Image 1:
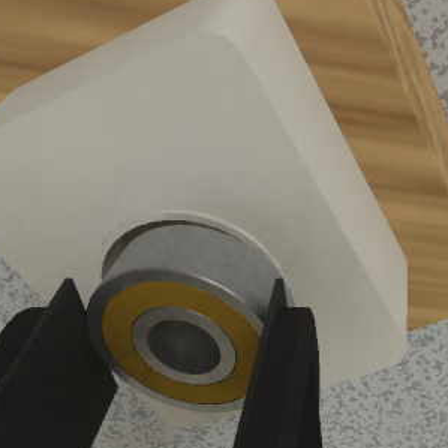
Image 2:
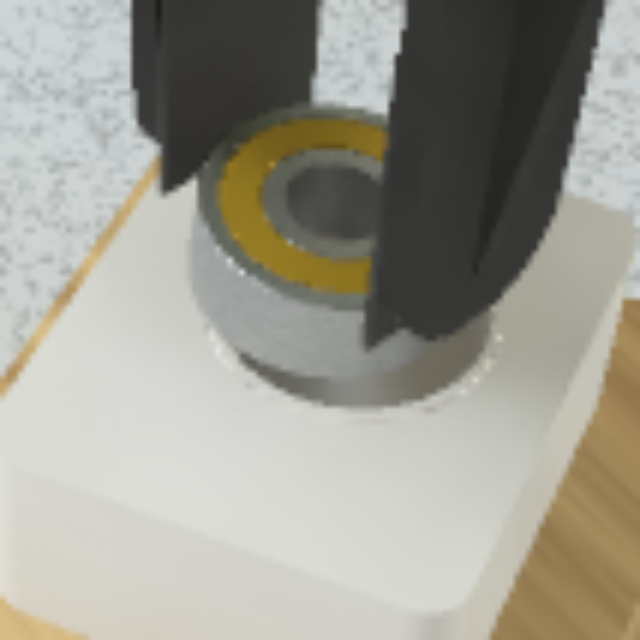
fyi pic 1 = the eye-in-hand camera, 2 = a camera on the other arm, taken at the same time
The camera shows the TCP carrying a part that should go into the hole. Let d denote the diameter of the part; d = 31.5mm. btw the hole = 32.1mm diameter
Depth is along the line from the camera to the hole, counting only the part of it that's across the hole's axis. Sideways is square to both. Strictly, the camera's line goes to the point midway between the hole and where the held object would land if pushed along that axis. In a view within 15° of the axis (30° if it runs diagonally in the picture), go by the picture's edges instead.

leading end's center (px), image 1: [206, 302]
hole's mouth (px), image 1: [194, 297]
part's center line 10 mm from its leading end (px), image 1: [187, 340]
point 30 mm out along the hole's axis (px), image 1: [145, 420]
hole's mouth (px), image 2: [354, 306]
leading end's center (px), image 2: [322, 272]
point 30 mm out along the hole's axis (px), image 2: [376, 108]
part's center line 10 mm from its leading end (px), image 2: [335, 213]
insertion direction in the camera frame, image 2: [0.01, 0.63, 0.77]
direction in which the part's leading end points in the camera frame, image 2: [-0.06, 0.58, 0.81]
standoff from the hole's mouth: 4 mm
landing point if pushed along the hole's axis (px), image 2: [320, 297]
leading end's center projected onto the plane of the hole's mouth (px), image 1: [212, 288]
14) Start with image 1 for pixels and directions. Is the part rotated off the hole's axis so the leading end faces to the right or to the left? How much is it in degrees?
4.4° right
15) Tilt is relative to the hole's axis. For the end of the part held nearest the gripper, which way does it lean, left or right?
left
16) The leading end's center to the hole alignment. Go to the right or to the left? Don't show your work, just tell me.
left
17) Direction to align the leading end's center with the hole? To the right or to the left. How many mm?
2 mm left
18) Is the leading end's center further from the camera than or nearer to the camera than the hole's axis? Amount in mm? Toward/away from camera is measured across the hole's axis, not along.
3 mm nearer
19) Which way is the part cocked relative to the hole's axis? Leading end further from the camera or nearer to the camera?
nearer
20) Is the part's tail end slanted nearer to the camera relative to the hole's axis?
no
